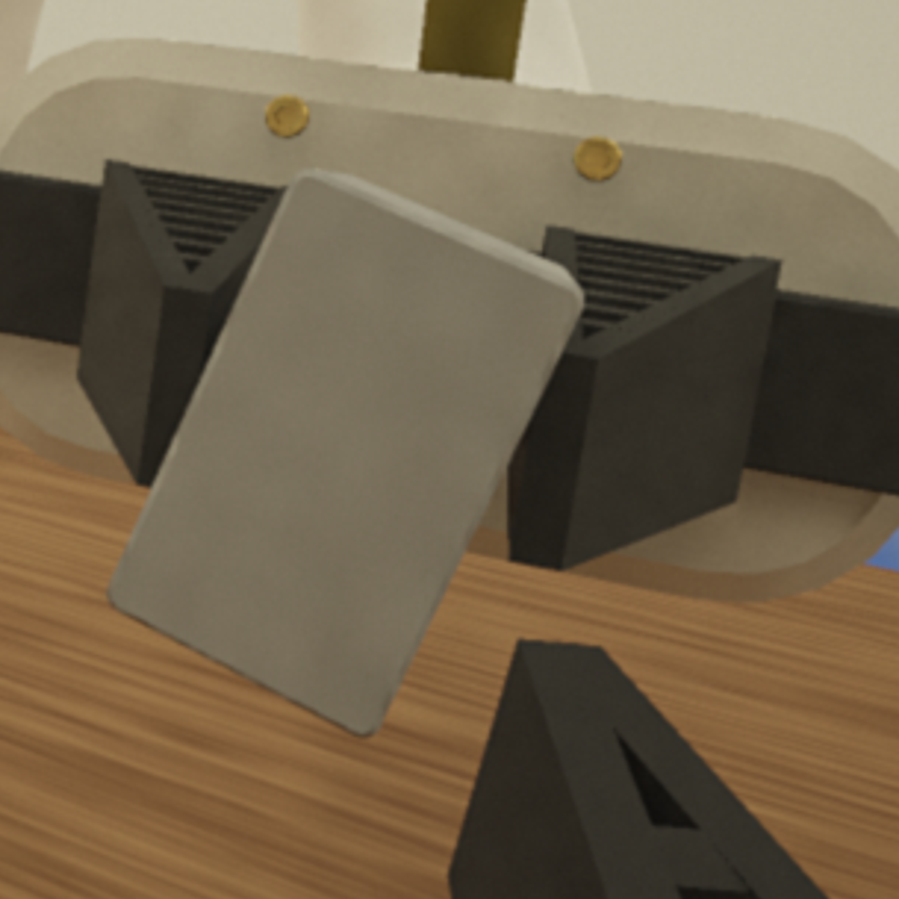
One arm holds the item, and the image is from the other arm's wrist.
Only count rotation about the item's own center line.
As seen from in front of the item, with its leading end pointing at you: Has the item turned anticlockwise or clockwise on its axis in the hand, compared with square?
clockwise

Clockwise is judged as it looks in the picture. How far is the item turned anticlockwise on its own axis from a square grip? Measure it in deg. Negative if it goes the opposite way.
-15

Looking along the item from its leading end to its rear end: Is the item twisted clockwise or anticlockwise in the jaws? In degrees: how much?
15 degrees clockwise
